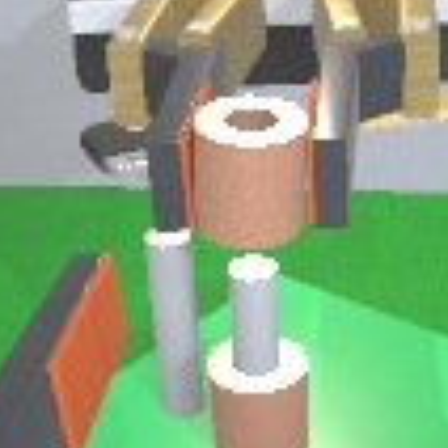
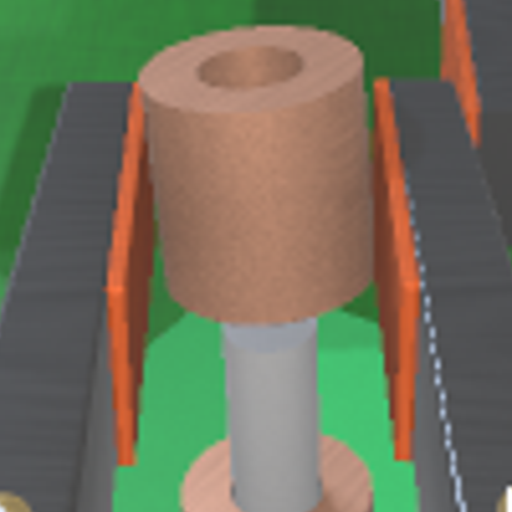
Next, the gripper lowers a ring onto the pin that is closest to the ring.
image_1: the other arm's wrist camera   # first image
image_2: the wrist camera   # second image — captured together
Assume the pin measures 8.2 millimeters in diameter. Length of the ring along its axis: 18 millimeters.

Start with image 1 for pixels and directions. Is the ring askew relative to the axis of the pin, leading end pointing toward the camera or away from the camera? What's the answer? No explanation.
Away
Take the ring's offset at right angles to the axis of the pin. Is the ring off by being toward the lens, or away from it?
Away from the lens, 2.6 mm.
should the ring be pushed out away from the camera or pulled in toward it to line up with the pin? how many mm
pulled in toward the camera, 2.6 mm
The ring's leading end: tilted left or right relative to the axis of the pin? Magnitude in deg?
2° left
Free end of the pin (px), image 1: [252, 267]
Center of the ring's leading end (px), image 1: [249, 221]
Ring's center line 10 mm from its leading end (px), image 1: [250, 167]
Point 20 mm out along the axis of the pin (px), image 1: [248, 154]
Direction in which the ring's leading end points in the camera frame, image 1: [-0.10, 0.81, 0.57]
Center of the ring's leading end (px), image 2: [271, 272]
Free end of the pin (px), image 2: [269, 323]
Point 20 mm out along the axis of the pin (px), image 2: [260, 122]
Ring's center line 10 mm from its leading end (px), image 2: [260, 163]
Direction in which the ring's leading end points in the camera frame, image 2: [0.08, 0.90, 0.43]
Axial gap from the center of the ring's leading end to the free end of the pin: 7.2 mm
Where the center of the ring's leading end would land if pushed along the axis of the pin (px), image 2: [274, 341]
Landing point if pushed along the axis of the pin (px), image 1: [250, 260]
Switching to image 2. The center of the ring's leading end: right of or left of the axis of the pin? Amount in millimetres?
0.4 mm right
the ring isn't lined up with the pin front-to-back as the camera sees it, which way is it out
forward, toward the camera
